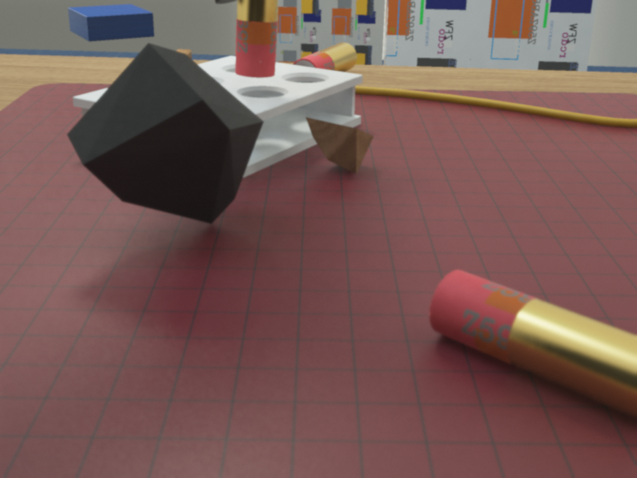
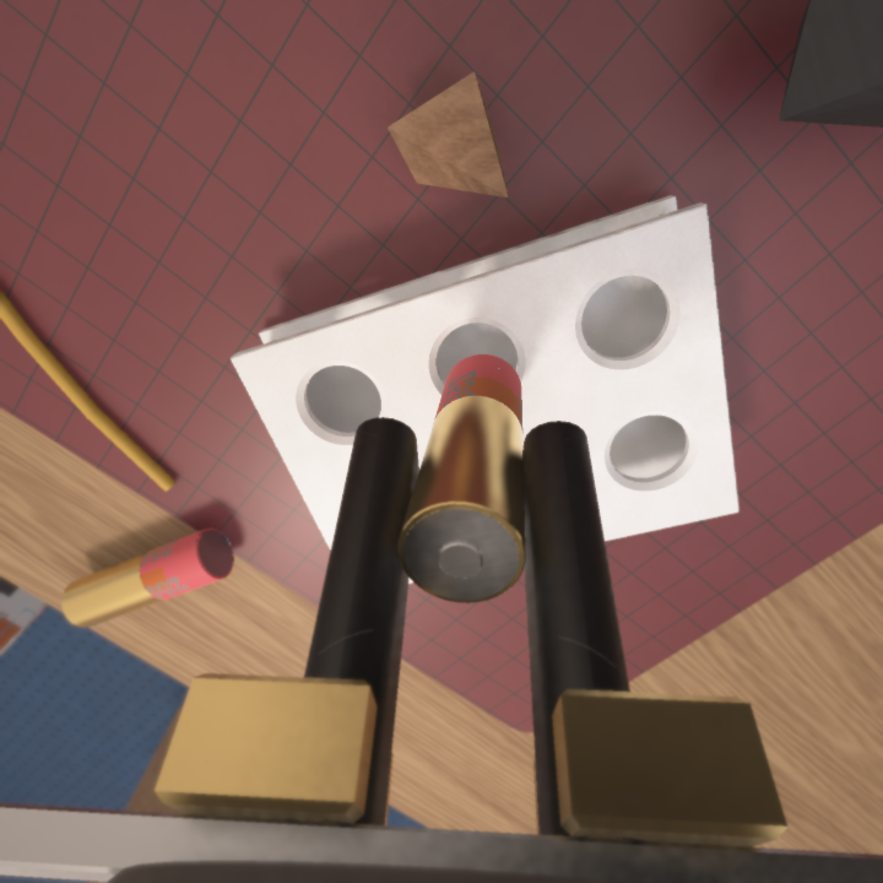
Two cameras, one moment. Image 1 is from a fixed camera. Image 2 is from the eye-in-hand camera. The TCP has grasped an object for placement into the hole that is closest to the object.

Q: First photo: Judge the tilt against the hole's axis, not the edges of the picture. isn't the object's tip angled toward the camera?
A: yes

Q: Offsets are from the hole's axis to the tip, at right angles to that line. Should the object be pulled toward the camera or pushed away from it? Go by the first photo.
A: pulled

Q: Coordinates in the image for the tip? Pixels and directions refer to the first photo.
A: [255, 74]

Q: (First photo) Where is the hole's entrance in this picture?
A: [262, 91]

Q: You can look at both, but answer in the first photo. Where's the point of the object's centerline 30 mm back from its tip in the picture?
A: [257, 15]

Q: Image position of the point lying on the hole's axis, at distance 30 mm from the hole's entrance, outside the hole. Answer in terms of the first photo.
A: [262, 33]

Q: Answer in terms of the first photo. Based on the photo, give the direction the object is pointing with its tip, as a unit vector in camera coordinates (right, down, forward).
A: [-0.06, 0.93, 0.35]

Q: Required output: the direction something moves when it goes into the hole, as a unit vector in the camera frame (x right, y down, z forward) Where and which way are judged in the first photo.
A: [-0.02, 0.92, 0.39]

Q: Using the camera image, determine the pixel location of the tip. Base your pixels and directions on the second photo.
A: [483, 390]

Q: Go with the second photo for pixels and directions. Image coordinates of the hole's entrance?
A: [476, 365]

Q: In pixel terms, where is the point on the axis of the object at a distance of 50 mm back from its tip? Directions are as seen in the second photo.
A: [469, 489]

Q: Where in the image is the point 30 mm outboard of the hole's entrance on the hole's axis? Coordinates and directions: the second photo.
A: [476, 409]

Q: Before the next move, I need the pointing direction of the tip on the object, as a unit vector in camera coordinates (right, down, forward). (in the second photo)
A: [0.12, -0.47, 0.88]

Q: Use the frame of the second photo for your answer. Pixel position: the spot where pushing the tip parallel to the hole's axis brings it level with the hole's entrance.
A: [482, 378]

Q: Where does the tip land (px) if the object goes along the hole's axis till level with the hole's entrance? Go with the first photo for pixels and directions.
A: [255, 90]

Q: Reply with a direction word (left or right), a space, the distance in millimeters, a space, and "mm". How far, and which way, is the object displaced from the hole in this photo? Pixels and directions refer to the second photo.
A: right 1.7 mm

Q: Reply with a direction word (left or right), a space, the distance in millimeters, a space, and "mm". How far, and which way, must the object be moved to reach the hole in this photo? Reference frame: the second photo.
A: left 1.7 mm
